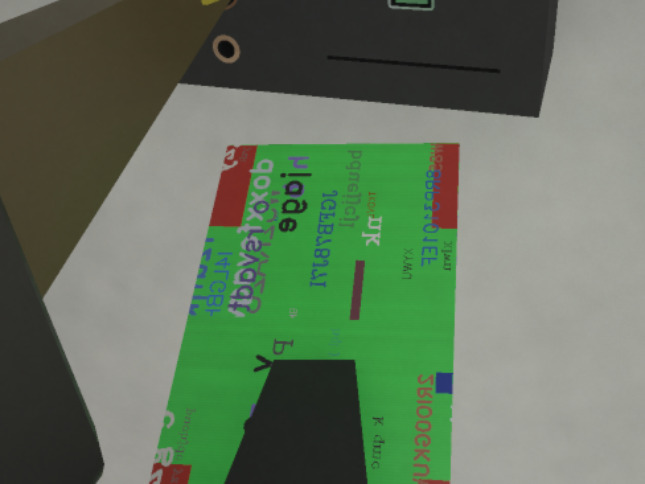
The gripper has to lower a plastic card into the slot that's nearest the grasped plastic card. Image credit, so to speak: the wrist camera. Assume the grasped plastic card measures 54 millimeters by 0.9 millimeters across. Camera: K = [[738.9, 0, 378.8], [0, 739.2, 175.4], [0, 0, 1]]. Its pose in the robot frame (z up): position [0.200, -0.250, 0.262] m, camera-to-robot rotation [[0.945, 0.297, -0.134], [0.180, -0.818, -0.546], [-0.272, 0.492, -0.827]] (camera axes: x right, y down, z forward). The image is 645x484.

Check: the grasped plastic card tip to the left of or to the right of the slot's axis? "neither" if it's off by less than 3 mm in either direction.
neither
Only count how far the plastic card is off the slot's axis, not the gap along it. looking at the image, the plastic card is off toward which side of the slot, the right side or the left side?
the left side
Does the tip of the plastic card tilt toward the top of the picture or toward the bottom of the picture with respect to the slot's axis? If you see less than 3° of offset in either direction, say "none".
Up
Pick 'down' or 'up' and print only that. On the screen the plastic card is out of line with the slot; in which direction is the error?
up
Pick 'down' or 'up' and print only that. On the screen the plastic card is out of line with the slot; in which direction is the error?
up
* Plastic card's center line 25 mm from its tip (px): (328, 241)
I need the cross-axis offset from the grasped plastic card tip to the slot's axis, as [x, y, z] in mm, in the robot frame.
[1.9, -5.3, 0.0]
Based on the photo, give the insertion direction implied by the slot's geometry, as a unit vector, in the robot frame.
[0.00, 0.00, -1.00]
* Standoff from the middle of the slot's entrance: 65 mm
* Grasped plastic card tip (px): (341, 144)
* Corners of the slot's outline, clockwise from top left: (330, 55), (496, 69), (496, 73), (330, 59)
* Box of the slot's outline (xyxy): [330, 55, 496, 73]
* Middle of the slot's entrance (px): (411, 64)
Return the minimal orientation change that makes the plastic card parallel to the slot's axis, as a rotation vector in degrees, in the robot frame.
[-25, -15, 0]
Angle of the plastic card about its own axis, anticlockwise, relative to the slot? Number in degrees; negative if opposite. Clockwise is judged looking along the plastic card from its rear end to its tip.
+1
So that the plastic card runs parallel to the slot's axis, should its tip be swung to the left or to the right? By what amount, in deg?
9° right
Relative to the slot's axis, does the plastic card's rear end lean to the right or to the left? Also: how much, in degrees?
9° right
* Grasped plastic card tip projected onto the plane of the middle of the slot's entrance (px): (408, 46)
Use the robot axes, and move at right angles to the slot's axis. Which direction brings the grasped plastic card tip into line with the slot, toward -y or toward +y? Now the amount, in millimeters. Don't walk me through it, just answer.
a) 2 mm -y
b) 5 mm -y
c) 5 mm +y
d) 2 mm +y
b
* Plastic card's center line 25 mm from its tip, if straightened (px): (302, 201)
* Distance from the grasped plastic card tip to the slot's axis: 6 mm
